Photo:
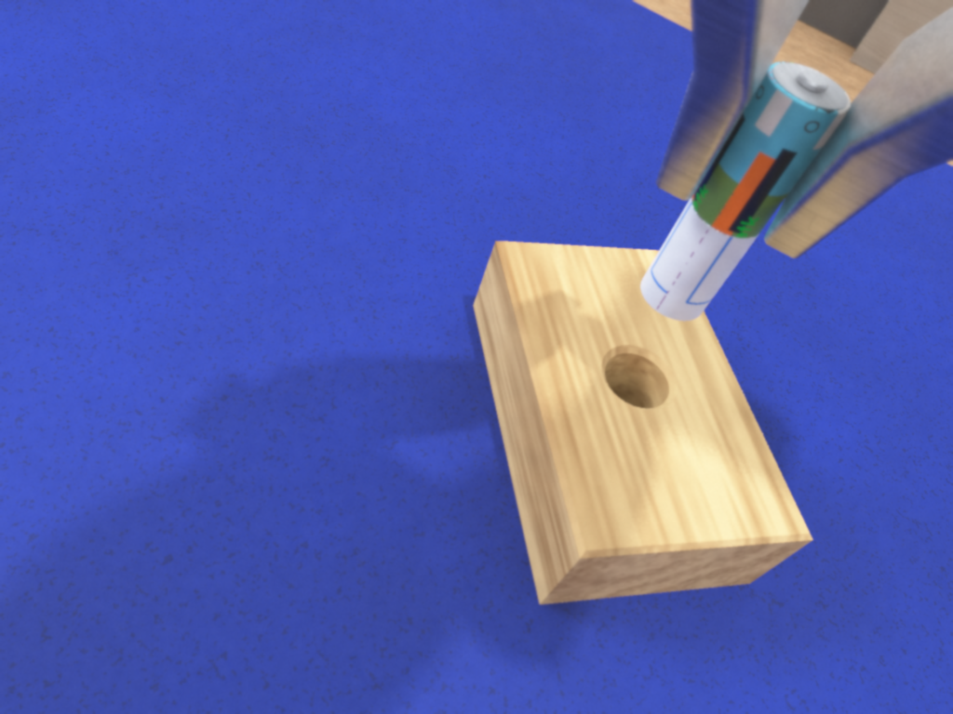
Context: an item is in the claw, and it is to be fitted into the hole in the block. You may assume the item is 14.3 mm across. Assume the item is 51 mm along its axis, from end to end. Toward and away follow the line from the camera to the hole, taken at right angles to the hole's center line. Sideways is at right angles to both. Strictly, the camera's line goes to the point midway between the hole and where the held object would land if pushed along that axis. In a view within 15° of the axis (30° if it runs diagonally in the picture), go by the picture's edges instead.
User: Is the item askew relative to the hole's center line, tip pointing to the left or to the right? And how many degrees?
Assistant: 0 degrees
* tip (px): [671, 296]
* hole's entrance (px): [639, 376]
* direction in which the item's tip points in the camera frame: [-0.23, 0.61, 0.76]
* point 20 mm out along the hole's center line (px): [676, 322]
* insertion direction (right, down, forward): [-0.23, 0.61, 0.76]
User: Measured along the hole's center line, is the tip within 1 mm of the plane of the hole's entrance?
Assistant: no
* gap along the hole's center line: 26 mm
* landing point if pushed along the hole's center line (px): [624, 368]
